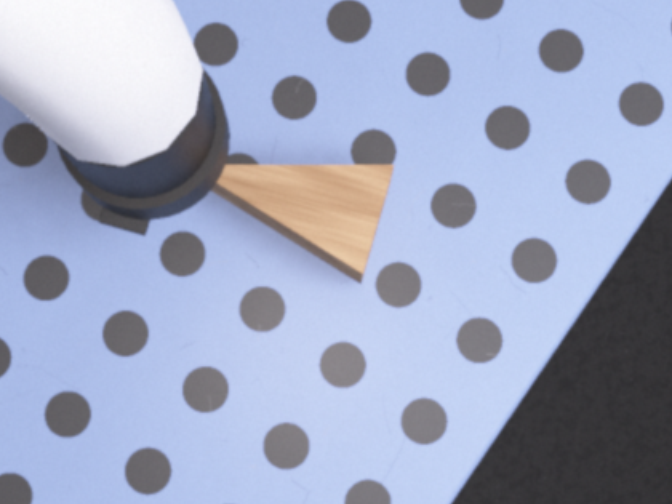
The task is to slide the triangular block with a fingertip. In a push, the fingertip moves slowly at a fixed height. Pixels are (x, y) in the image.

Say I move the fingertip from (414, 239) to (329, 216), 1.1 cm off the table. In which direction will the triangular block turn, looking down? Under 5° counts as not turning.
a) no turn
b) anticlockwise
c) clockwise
a
